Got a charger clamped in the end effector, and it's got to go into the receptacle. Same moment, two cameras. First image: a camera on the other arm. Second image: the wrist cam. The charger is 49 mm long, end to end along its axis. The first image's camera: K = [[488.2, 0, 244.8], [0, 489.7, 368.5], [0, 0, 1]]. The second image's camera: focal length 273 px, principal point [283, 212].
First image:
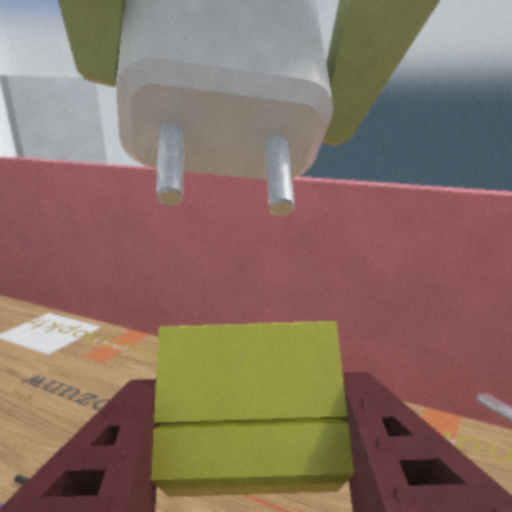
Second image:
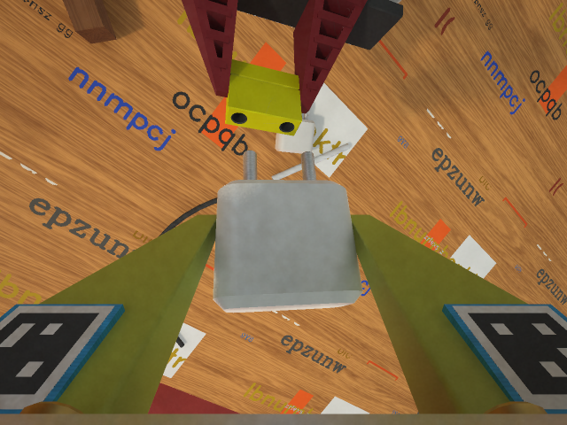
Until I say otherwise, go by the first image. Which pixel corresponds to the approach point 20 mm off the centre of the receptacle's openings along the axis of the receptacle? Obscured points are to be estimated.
[244, 240]
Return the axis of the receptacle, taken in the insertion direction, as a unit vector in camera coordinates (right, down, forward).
[0.03, 0.92, -0.40]
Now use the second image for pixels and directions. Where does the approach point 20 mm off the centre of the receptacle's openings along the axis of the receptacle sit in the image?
[264, 167]
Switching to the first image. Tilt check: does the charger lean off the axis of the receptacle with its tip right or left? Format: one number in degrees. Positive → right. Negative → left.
1
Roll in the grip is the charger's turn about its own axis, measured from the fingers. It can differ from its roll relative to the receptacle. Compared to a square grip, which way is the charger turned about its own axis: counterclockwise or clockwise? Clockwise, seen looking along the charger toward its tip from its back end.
clockwise
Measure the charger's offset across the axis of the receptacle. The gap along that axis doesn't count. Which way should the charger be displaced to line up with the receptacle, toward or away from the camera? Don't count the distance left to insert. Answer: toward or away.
away
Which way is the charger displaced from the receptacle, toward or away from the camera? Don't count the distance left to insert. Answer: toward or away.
toward
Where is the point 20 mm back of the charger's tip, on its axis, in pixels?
[223, 118]
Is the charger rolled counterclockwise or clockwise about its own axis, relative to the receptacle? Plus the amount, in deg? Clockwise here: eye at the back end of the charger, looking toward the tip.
11° counterclockwise
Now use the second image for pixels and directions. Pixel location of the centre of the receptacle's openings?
[263, 123]
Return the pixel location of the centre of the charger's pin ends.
[278, 153]
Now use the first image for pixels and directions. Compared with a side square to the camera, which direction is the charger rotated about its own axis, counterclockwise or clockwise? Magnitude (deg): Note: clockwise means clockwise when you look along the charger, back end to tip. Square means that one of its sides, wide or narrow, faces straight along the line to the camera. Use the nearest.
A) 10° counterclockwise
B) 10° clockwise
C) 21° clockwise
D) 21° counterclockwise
A
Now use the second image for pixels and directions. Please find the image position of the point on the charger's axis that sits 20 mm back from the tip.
[282, 208]
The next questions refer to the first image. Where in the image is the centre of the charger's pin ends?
[227, 204]
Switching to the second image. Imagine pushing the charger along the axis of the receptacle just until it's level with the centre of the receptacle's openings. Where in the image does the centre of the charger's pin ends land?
[277, 107]
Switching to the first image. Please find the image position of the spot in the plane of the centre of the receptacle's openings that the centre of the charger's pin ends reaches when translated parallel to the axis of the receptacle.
[228, 308]
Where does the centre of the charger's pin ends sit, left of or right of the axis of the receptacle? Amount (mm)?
3 mm left
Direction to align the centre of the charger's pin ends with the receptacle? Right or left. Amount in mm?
3 mm right
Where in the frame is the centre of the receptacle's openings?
[247, 336]
